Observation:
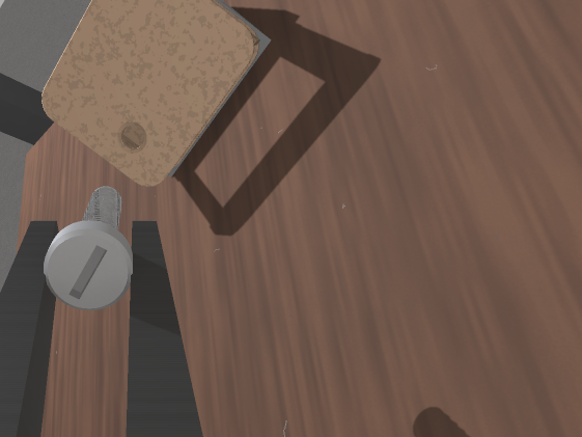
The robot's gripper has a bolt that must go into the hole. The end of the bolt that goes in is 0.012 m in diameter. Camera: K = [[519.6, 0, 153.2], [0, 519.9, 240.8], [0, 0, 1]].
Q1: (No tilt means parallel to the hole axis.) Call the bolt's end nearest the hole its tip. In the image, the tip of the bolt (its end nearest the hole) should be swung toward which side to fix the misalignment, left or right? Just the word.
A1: right
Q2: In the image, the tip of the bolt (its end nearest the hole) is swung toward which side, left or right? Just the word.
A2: left
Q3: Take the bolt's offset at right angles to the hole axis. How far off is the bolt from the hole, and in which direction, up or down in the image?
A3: 7.4 mm down
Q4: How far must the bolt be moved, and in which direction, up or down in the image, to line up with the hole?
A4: 7.4 mm up
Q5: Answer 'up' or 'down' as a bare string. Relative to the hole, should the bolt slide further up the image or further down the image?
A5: up
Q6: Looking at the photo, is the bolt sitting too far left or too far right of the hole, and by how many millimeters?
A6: Too far right, 15.4 mm
